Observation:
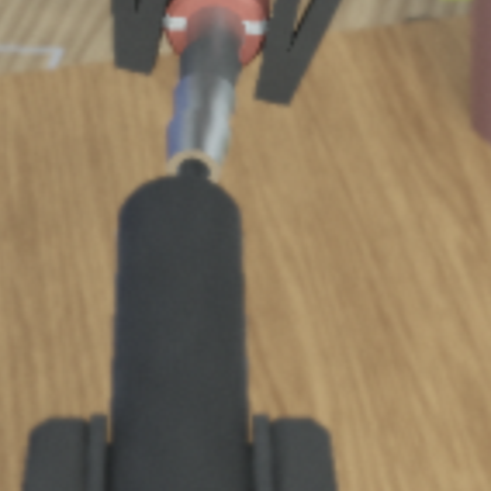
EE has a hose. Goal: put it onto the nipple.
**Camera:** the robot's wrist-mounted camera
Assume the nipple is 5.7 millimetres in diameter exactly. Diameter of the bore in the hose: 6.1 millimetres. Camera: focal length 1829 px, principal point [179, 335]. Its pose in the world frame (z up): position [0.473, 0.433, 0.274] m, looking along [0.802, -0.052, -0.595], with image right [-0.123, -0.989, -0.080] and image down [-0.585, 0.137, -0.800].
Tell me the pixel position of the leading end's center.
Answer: [179, 222]

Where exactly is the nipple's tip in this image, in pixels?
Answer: [193, 171]

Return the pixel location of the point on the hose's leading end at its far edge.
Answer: [172, 269]

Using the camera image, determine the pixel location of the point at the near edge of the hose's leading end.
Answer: [187, 172]

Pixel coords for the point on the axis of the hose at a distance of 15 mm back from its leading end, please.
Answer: [179, 350]

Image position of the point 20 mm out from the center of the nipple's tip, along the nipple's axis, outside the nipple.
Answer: [168, 328]

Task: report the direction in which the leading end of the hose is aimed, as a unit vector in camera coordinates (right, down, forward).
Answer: [0.00, -0.67, 0.74]

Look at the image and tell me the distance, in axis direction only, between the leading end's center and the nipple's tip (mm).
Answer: 9.0 mm

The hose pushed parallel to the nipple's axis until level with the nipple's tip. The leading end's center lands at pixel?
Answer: [190, 155]

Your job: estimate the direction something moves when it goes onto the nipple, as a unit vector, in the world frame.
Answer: [0.97, -0.23, 0.07]

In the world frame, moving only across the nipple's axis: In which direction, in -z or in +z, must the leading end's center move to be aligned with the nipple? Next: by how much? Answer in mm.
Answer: -z, 1.7 mm

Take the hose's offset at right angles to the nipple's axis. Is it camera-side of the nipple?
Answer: Yes.

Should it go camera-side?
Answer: No.

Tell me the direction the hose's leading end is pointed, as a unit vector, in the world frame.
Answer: [0.99, -0.13, 0.09]

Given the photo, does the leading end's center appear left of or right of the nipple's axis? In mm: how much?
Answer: Left, 0.4 mm

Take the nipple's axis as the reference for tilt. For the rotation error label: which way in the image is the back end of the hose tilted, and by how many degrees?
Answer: Right, 5.7°

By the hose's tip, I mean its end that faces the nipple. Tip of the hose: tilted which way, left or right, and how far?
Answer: 5.7° to the left

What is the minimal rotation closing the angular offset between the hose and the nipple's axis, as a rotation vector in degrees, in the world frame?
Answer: [1, 1, -6]
